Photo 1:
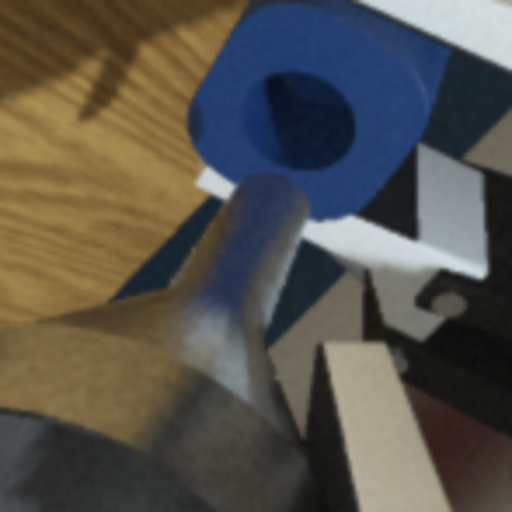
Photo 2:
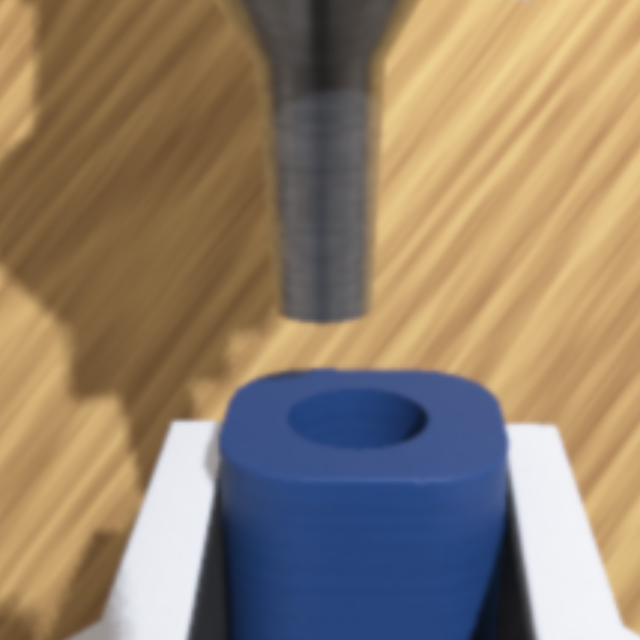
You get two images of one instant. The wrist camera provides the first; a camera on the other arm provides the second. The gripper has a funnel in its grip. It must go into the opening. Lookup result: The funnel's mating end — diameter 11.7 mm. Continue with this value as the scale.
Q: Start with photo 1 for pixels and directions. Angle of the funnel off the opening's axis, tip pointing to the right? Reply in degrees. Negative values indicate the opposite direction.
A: +2.1
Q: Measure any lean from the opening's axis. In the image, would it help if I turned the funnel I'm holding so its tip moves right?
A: No
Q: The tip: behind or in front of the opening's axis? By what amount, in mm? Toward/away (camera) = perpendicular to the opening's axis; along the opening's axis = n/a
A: 3.6 mm behind
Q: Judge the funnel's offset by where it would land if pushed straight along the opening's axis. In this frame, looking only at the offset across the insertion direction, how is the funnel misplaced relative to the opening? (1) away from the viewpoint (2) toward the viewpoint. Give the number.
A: 1
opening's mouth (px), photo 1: [298, 122]
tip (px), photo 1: [271, 204]
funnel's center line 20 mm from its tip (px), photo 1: [216, 310]
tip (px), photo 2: [323, 308]
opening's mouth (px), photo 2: [358, 417]
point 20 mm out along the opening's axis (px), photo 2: [360, 224]
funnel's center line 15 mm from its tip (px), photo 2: [321, 150]
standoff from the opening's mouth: 12.2 mm
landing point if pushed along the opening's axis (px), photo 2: [324, 423]
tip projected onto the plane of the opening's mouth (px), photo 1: [296, 148]
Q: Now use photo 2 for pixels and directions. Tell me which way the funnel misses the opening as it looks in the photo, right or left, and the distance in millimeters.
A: Left, 3.4 millimeters
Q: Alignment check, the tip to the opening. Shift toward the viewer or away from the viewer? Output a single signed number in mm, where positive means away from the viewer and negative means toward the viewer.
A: +1.6
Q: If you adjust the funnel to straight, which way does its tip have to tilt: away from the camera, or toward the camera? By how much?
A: Away from the camera, 2.1 degrees
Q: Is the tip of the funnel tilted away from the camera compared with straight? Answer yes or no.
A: no
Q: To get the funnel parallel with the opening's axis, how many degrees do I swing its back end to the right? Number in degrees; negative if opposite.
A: +0.7
